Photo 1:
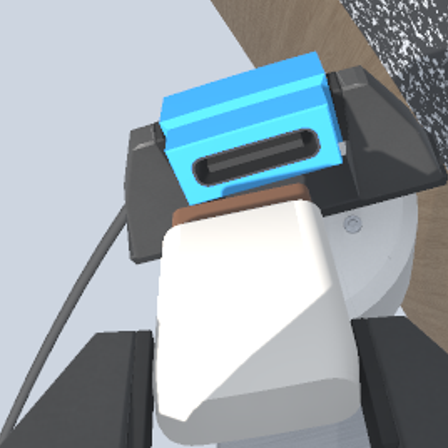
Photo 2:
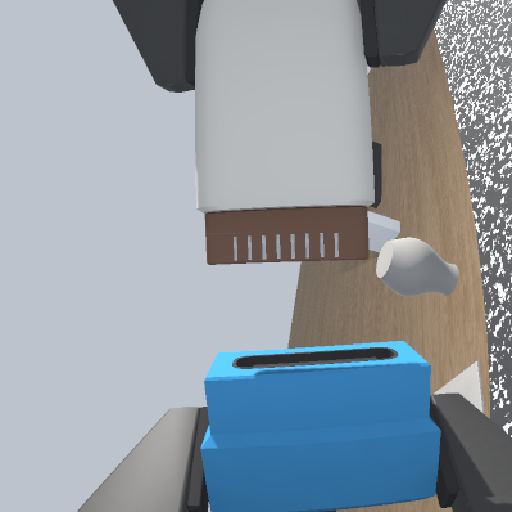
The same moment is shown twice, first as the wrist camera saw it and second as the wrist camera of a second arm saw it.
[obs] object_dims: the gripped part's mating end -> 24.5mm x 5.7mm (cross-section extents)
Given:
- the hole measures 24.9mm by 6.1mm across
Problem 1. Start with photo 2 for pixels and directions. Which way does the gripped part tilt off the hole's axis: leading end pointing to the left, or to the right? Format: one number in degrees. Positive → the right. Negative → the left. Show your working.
Leading end at (287, 261)
30 mm back along its center line: (281, 71)
If it were straight, that would be at (276, 70)
The difference has a component of 4.0 px to the right
At about 6.45 px/mm, that's 4.0 / 6.45 = 0.6 mm
Its back end leans asin(0.6 / 30) = 1° that way, so its leading end points to the left
Answer: -1
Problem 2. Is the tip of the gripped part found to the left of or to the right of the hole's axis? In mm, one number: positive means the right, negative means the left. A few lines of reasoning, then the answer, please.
Leading end at (287, 261), hole at (315, 358)
Gap along the axis ≈ 15.3 mm
Pushed straight in, it lands at (293, 358)
Its miss has a component of 22.3 px to the left
Scale that way ≈ 6.38 px/mm
Offset = 22.3 / 6.38 = 3.5 mm
Answer: -3.5
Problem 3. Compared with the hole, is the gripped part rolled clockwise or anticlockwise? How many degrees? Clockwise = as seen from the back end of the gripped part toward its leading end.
5° clockwise
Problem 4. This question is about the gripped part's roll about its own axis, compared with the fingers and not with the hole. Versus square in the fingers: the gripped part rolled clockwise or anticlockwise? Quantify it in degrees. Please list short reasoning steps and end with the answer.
Across its leading end, its midline runs from (208, 264) to (368, 259)
Square in the fingers, that would run from (214, 263) to (368, 259)
So it's rolled about 12° anticlockwise
Answer: 12° anticlockwise
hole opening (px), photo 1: (255, 157)
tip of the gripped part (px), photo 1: (241, 208)
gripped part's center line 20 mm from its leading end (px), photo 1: (247, 285)
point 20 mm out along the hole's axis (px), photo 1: (262, 221)
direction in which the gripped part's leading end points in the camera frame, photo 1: [-0.04, -0.58, 0.81]
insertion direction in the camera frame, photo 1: [-0.03, -0.60, 0.80]
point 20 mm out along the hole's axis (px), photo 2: (309, 228)
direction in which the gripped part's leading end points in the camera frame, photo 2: [0.03, 0.99, 0.14]
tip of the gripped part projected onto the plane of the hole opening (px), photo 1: (238, 161)
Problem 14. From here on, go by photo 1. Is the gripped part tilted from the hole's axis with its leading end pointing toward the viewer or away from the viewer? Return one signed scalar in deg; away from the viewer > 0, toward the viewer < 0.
2
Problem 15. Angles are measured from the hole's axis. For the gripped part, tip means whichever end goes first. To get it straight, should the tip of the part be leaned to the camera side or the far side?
Lean it 2° to the camera side.
